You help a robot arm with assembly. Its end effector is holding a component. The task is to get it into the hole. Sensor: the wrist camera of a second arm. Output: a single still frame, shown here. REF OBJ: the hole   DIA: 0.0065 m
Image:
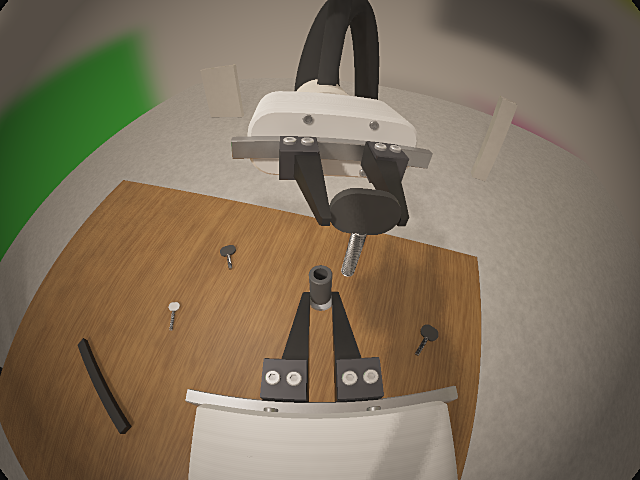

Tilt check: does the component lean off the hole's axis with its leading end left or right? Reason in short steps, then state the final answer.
Leading end at [347, 271]
30 mm back along its center line: [362, 220]
If it were straight, that would be at [354, 220]
The difference has a component of 8.9 px right
At about 2.81 px/mm, that's 8.9 / 2.81 = 3.2 mm
Its tail end leans asin(3.2 / 30) = 6° that way, so its leading end points left
So: Left
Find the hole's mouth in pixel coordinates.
[320, 274]
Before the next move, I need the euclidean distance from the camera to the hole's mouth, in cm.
10.9 cm
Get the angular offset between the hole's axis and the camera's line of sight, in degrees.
36 degrees
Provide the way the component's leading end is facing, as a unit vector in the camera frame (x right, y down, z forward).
[-0.10, 0.69, 0.71]
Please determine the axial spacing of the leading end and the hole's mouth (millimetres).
1.6 mm
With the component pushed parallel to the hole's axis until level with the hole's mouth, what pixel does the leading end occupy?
[347, 273]
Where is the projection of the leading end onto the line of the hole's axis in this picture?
[320, 271]
